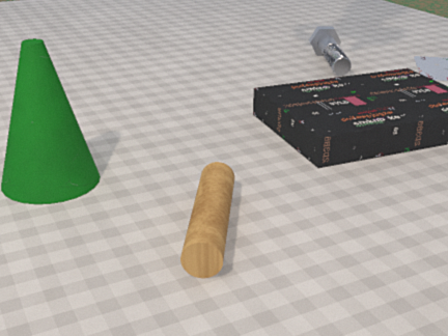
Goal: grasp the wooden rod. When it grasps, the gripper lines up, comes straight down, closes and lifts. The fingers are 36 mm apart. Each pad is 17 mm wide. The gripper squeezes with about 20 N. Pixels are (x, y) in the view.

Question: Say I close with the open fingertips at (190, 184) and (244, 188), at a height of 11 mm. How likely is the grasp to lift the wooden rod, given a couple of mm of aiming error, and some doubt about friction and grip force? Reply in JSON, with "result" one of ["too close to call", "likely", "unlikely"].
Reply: {"result": "likely"}
